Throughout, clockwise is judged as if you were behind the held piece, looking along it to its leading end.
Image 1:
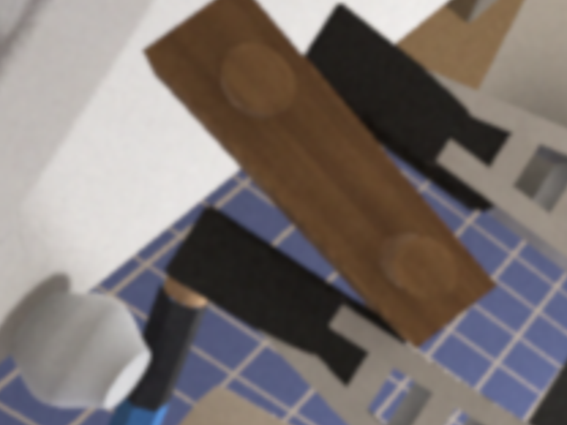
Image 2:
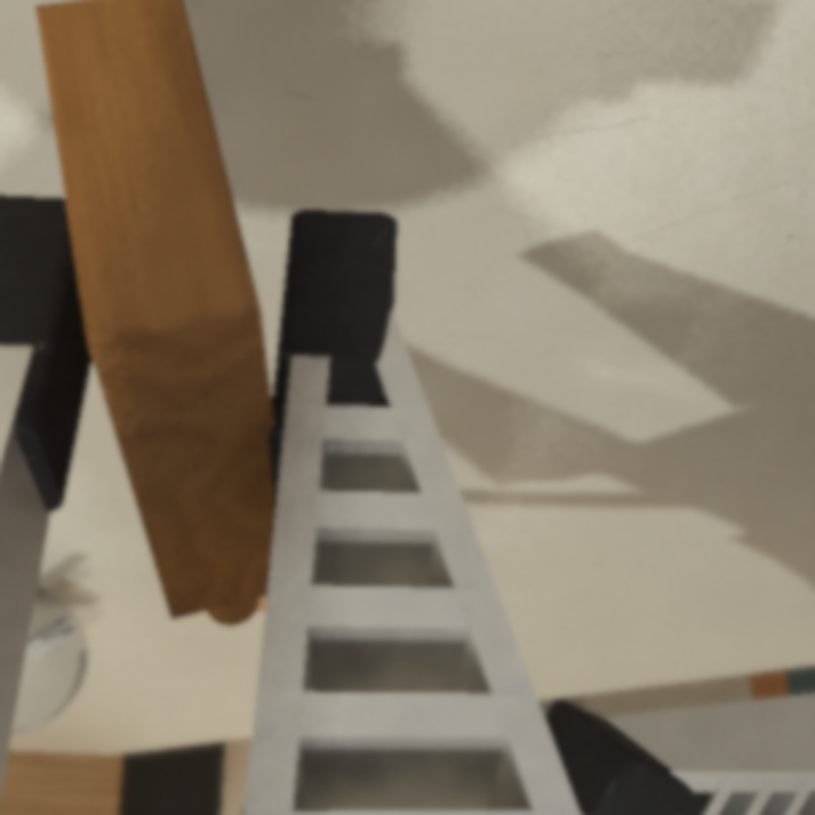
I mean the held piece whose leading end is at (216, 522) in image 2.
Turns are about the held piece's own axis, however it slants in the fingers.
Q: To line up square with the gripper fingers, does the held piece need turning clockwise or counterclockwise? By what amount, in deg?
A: Clockwise, 16.4 degrees
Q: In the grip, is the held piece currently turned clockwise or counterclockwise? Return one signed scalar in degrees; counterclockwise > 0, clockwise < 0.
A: +16.4
